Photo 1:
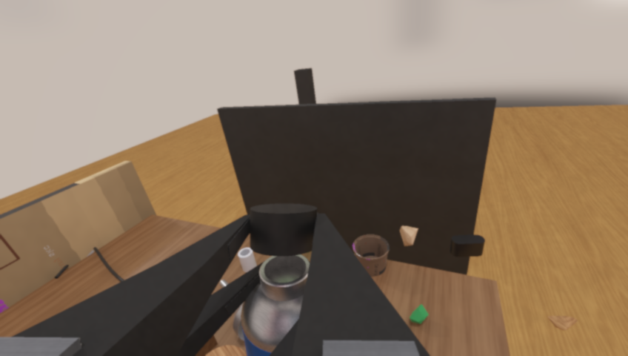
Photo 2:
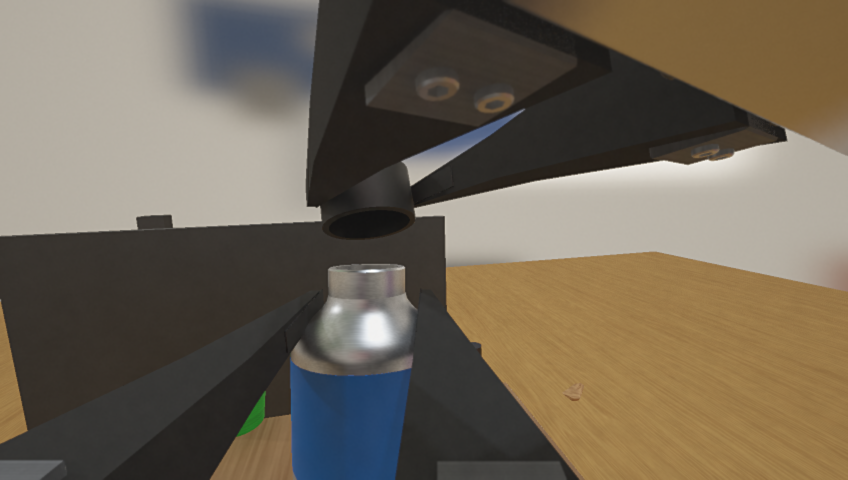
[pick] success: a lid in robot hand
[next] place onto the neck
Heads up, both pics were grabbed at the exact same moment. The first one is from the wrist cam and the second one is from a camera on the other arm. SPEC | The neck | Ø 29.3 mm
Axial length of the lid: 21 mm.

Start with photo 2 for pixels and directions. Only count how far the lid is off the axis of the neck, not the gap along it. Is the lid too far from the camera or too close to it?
Too close to the camera, by 1 mm.
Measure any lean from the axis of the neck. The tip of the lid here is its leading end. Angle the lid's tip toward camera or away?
away
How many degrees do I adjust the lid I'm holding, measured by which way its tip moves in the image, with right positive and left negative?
-6°
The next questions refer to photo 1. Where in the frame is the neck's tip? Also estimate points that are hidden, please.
(285, 267)
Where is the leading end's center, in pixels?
(283, 245)
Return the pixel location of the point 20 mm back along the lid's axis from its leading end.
(284, 209)
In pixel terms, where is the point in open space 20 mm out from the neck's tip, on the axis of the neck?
(282, 237)
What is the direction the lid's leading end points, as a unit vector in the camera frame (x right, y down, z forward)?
[-0.01, 1.00, 0.04]
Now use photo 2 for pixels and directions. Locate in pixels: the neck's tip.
(367, 266)
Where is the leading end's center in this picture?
(370, 225)
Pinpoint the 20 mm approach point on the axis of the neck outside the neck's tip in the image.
(366, 215)
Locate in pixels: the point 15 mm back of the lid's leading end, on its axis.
(365, 190)
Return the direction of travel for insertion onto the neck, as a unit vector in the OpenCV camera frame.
[0.01, 1.00, 0.01]
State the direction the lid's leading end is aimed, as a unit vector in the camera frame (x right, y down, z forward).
[0.17, 0.95, -0.27]
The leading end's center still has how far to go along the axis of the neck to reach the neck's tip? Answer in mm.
16 mm
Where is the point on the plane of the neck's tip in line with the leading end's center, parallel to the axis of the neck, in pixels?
(370, 267)
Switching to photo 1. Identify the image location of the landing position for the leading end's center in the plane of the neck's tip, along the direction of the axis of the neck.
(285, 269)
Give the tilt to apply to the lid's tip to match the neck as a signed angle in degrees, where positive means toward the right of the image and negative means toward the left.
+5°
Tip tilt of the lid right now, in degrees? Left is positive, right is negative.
+5°
